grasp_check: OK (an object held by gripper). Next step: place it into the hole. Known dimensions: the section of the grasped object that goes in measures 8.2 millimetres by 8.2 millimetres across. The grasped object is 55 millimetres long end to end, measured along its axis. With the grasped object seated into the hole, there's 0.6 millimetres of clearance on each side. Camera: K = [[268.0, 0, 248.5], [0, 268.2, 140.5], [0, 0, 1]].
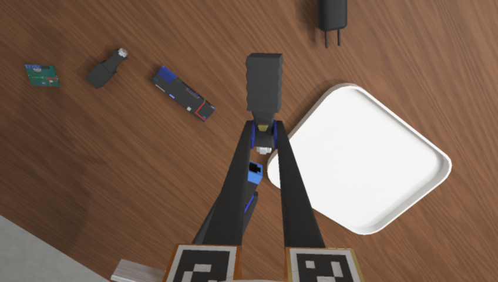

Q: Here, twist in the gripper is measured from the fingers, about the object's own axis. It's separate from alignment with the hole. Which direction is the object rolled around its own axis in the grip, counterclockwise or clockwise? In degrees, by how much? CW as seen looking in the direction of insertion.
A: Unclear from this view: somewhere between 31 deg clockwise and 3 deg counterclockwise. A closer look or another angle would help.

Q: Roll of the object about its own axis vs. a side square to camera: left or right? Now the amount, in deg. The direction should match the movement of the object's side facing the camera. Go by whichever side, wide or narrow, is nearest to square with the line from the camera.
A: Can't tell exactly from this view: somewhere between 40 deg left and 6 deg left. I'd look again from closer, or from another side.

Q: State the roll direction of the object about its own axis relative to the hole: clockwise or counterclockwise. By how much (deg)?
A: Can't tell exactly from this view: somewhere between 17 deg clockwise and 17 deg counterclockwise. I'd look again from closer, or from another side.

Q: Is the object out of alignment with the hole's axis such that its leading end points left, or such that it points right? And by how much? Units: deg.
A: 22 deg right

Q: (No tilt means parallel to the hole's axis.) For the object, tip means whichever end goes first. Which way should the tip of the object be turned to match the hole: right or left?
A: Left

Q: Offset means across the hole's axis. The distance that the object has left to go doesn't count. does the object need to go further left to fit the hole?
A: yes

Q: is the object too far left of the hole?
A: no

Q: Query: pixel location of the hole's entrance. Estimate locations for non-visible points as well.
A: (253, 167)

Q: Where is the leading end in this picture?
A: (264, 150)

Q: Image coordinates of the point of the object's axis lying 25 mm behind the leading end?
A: (264, 111)

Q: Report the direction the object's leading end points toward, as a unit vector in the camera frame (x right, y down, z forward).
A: [0.02, 0.88, 0.47]

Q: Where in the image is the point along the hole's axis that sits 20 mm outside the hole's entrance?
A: (266, 140)

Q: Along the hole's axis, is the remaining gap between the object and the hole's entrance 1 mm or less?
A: no

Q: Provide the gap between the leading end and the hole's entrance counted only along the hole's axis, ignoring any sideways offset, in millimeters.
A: 13.0

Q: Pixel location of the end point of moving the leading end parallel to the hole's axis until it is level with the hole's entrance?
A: (255, 167)

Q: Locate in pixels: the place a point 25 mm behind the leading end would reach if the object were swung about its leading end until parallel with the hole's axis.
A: (282, 114)
